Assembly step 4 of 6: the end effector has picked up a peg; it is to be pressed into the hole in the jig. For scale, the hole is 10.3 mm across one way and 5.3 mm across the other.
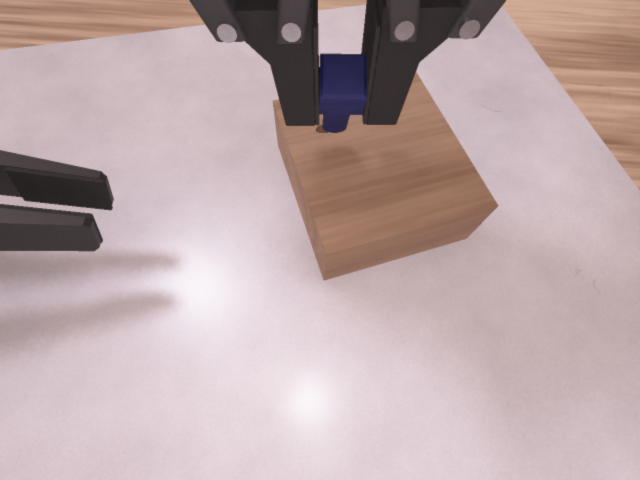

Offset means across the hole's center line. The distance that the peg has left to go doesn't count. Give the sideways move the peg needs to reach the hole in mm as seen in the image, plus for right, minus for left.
-3.1 mm
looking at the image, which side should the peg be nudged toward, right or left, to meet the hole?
left
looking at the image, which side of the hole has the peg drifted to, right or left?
right
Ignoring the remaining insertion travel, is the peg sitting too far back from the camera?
No.
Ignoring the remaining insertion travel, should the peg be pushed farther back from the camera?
Yes.
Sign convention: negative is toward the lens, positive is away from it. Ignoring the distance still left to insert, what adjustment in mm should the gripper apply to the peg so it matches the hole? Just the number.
8.6
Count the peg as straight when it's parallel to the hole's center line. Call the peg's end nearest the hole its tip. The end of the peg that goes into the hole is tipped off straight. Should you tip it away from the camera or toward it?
toward
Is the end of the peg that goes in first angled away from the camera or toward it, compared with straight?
away
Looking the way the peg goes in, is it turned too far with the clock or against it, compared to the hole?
With it
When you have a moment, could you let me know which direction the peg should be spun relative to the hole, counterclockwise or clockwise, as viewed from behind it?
Counterclockwise
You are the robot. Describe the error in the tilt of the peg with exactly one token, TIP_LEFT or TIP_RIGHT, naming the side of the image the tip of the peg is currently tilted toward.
TIP_LEFT
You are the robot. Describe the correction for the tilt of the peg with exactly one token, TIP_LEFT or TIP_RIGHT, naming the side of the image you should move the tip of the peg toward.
TIP_RIGHT
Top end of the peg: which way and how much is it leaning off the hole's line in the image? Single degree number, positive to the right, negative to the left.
2°
